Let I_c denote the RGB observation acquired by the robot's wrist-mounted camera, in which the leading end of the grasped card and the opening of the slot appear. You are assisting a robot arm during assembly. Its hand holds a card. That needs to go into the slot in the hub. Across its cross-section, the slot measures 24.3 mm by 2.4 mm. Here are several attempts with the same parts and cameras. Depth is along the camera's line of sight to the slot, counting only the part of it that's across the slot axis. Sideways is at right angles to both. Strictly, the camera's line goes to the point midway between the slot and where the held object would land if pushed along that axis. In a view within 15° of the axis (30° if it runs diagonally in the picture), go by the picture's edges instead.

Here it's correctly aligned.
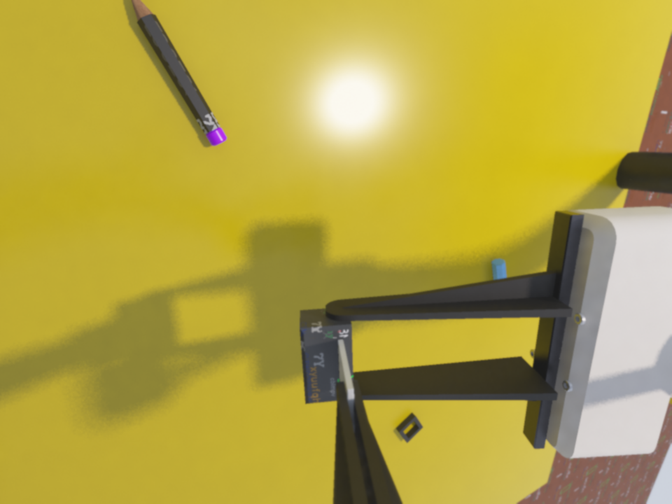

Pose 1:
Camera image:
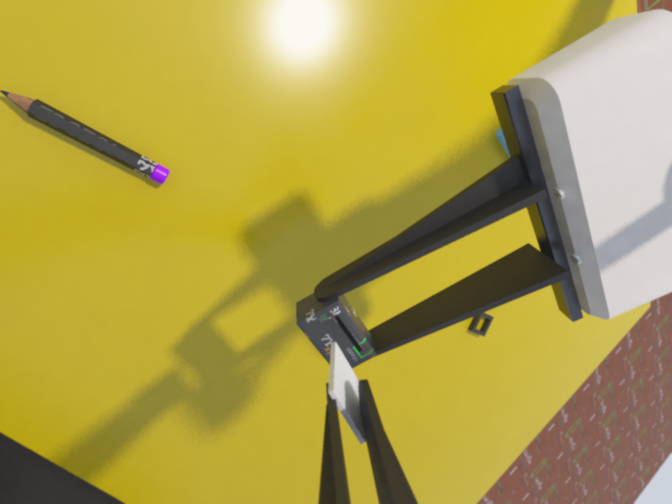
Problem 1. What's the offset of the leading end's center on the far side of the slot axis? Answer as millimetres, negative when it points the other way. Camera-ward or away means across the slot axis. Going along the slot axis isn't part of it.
5.6
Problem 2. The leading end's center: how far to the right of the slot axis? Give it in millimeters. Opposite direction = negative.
-3.8
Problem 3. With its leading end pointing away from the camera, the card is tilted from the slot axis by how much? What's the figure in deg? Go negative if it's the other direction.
10.9
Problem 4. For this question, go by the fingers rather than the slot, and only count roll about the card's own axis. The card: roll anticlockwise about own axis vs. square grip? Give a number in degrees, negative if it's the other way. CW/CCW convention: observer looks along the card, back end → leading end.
26.0
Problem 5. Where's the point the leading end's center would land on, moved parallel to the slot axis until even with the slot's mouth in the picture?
[342, 345]
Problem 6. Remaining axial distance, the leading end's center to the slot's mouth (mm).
12.2 mm

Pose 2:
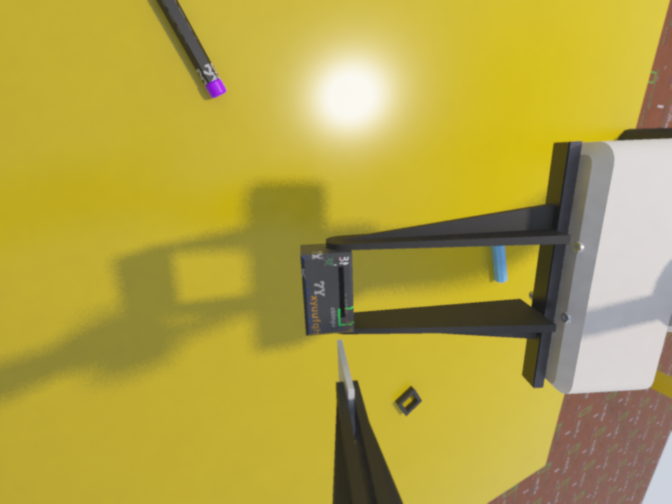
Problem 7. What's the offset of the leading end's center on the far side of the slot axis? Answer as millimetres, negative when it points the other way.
28.6
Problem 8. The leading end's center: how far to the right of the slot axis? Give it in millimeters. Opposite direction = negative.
-7.5
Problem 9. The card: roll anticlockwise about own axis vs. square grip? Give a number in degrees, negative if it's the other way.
0.0
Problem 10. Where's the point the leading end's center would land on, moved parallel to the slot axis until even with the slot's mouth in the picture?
[338, 351]
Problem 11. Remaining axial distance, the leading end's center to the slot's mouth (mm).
9.2 mm

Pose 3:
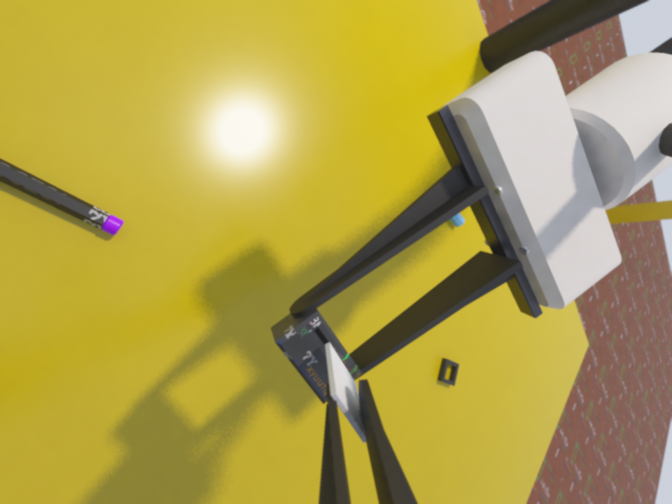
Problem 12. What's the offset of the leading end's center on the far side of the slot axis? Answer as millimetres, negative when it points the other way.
6.9
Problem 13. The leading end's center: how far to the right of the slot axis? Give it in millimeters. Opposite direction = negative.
0.1
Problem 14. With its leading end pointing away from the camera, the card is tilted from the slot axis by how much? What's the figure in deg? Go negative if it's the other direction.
-0.5
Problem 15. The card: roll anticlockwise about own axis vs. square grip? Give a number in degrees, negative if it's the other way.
26.6
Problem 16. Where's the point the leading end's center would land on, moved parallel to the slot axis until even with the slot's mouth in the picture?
[338, 360]
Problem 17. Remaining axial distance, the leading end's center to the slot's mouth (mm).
2.9 mm

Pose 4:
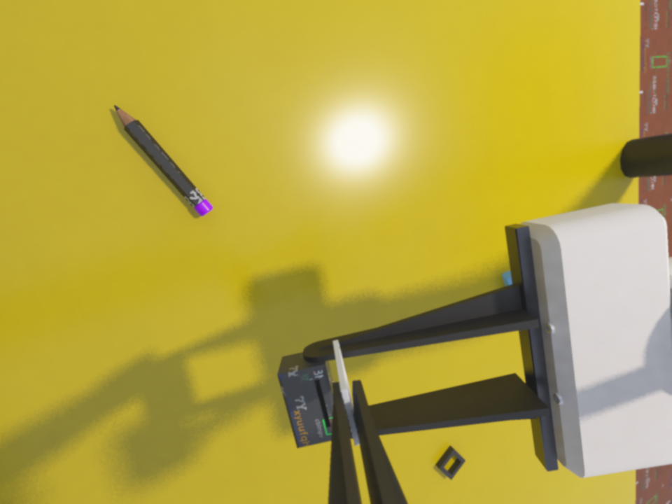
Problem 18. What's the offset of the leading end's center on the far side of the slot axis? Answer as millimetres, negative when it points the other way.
-20.9
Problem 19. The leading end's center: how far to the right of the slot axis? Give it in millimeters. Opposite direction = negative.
8.8
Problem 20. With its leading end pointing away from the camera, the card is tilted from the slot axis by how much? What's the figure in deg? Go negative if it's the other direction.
-6.7
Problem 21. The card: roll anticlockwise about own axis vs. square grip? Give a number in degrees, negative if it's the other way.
10.1
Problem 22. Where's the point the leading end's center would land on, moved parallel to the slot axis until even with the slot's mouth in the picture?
[340, 360]
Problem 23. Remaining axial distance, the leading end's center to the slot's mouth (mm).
3.1 mm

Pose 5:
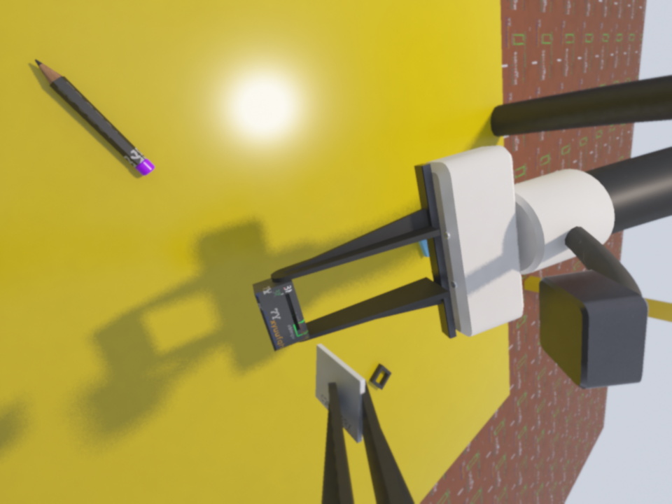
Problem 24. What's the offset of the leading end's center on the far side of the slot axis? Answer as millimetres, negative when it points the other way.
3.4
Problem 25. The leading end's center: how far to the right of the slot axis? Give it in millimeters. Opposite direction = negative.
0.0
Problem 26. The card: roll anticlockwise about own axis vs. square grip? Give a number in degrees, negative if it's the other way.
-5.1
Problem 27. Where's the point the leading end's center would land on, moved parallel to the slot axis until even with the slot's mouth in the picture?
[294, 317]
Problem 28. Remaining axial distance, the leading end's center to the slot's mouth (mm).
55.4 mm

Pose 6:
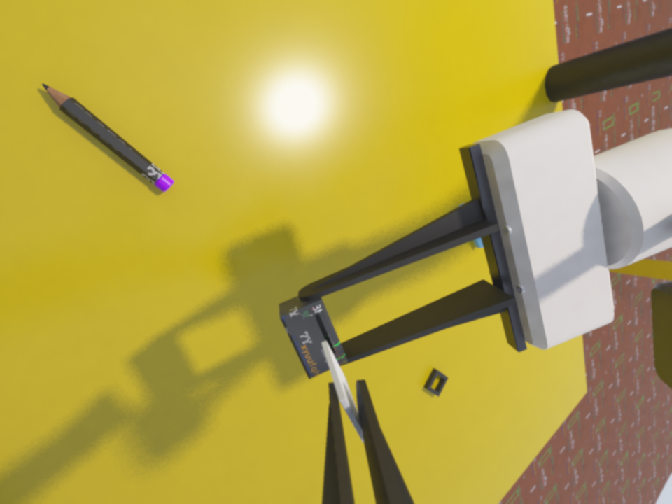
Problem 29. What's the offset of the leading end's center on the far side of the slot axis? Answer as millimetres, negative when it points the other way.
0.1
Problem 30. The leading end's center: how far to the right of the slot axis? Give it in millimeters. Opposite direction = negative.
0.0
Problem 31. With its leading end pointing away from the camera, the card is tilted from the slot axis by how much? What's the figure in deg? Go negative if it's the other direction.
-9.1
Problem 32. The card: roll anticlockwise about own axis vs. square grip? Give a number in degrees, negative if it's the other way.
20.0
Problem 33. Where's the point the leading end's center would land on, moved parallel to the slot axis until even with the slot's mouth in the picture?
[325, 335]
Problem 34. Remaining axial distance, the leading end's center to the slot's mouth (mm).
23.9 mm

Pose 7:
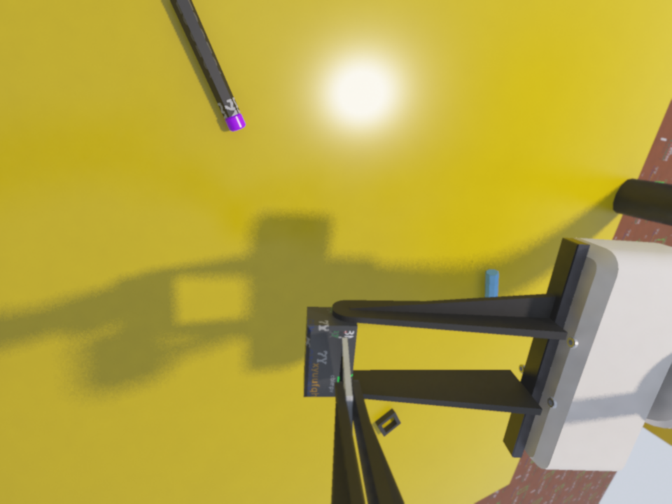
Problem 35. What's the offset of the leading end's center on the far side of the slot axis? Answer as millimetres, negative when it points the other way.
-4.6
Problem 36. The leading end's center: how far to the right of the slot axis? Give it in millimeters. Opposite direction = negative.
1.1
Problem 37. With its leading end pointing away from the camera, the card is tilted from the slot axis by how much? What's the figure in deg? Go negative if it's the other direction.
-3.2
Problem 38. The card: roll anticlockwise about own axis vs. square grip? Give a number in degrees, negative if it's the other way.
0.2
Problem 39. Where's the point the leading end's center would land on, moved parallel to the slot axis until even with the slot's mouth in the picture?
[344, 353]
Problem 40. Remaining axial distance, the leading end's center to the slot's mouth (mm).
4.7 mm
